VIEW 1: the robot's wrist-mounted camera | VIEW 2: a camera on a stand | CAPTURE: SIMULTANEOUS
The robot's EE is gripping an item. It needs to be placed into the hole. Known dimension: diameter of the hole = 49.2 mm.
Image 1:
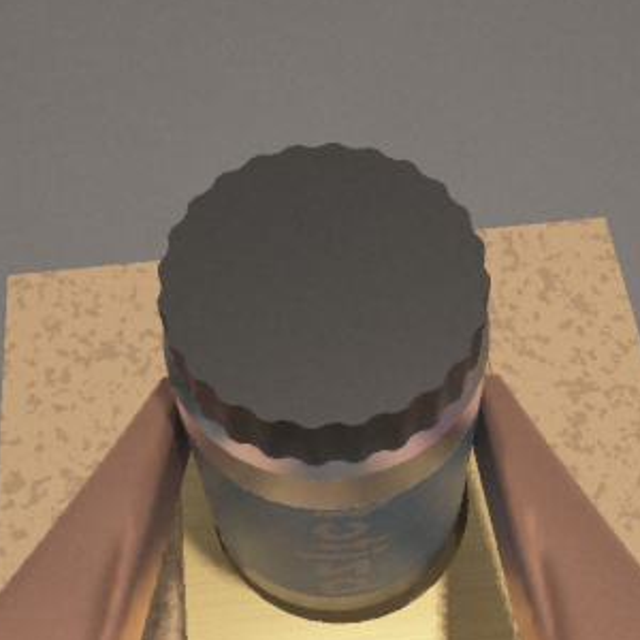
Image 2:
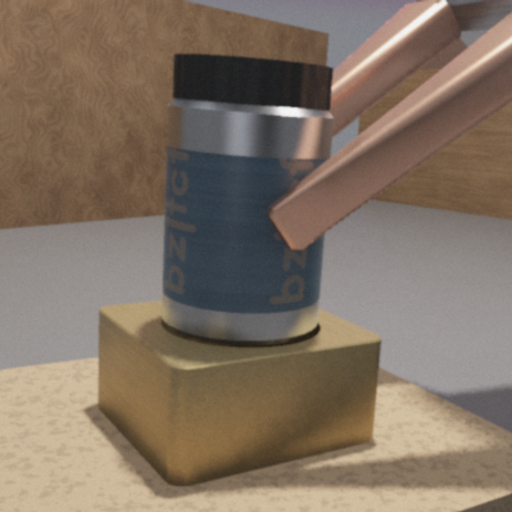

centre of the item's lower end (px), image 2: (240, 322)
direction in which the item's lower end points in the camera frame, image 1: [0.02, 0.55, 0.83]
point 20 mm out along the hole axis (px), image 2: (245, 260)
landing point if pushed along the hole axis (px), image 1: (336, 489)
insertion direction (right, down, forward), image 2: [-0.07, 0.98, 0.20]
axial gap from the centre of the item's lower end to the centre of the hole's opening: 0.5 mm
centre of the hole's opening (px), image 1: (340, 493)
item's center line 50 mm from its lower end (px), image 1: (329, 368)
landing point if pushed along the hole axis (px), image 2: (240, 323)
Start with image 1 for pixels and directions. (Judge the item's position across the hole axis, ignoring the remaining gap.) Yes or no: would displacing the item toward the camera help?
Yes
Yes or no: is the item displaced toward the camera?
No
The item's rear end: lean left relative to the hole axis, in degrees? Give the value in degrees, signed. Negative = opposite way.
1
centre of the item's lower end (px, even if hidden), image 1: (336, 488)
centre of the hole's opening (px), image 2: (241, 323)
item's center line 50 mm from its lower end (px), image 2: (249, 159)
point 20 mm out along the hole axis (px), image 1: (340, 452)
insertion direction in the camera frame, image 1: [0.00, 0.55, 0.83]
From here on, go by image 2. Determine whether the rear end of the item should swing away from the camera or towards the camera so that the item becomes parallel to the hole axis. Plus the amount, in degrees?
away, 1°
